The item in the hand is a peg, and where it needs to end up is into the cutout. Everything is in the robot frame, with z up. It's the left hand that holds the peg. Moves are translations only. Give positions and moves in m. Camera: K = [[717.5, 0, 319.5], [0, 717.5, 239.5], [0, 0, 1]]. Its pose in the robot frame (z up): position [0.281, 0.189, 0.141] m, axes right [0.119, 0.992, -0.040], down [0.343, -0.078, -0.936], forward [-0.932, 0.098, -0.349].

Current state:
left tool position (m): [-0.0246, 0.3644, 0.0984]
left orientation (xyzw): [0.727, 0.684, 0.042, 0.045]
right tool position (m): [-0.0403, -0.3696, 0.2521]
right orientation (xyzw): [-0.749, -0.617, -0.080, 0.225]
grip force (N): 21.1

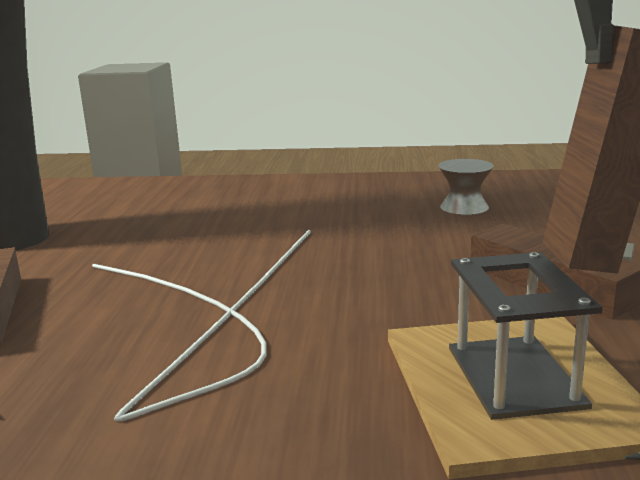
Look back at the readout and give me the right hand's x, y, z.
[-0.0403, -0.3696, 0.2521]
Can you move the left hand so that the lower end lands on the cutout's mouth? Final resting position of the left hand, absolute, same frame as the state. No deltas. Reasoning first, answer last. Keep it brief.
Now at [-0.0246, 0.3644, 0.0984]
Move by [0.0099, -0.0341, -0.0039]
x: -0.0246 + 0.0099 = -0.0147
y: 0.3644 - 0.0341 = 0.3303
z: 0.0984 - 0.0039 = 0.0945
Final answer: [-0.0147, 0.3303, 0.0945]
